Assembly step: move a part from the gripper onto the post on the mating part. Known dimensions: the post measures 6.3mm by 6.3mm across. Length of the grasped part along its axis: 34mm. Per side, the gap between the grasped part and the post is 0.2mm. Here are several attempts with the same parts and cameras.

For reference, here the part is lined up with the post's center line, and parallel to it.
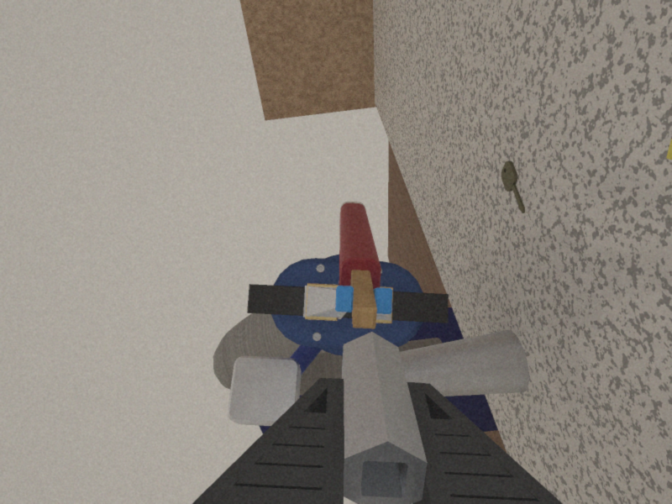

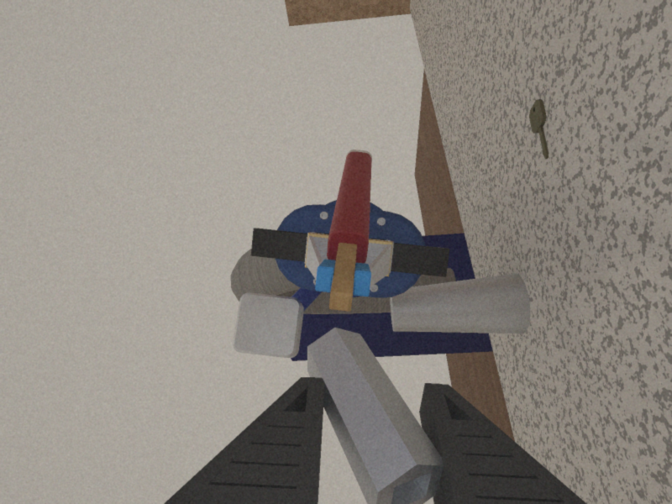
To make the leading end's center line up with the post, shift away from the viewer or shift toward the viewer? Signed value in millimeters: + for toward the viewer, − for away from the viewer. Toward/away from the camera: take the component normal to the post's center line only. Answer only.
-5.8
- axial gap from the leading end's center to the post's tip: 26.2 mm

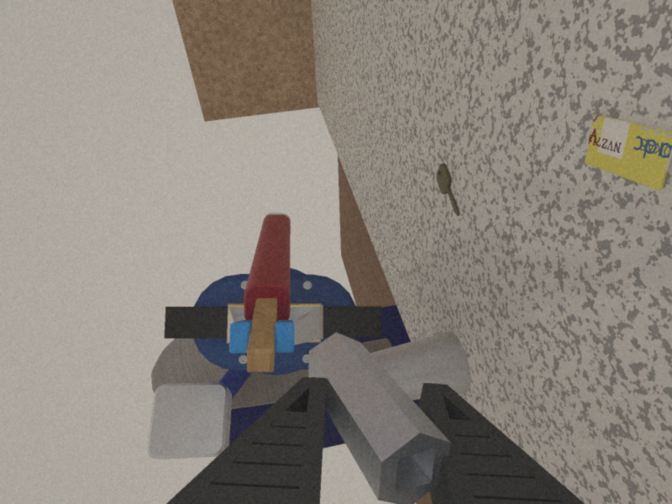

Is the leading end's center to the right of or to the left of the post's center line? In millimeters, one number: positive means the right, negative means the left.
17.1

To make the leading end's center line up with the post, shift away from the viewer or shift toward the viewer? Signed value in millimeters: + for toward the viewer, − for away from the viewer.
-3.3
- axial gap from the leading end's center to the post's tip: 5.6 mm
